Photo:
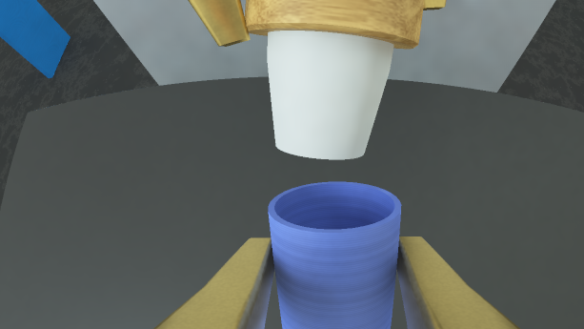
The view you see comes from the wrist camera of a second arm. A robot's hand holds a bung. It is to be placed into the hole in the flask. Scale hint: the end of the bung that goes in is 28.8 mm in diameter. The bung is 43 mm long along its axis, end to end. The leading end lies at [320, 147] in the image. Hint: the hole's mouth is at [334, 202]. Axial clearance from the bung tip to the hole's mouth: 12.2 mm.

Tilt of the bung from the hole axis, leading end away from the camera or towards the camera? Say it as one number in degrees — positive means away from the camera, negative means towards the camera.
0

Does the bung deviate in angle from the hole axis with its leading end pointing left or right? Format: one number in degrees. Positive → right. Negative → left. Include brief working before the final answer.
Leading end at [320, 147]
30 mm back along its center line: [332, 27]
If it were straight, that would be at [315, 27]
The difference has a component of 16.7 px right
At about 4.33 px/mm, that's 16.7 / 4.33 = 3.9 mm
Its tail end leans asin(3.9 / 30) = 7° that way, so its leading end points left
So: -7

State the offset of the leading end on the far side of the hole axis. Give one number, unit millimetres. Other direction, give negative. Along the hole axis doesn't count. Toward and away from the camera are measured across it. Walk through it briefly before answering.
Leading end at [320, 147], hole at [334, 202]
Gap along the axis ≈ 12.2 mm
Pushed straight in, it lands at [321, 192]
Its miss has a component of 10.6 px away from the camera
Scale that way ≈ 1.42 px/mm
Offset = 10.6 / 1.42 = 7.5 mm
So: 7.5
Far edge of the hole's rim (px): [333, 183]
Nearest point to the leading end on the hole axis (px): [333, 154]
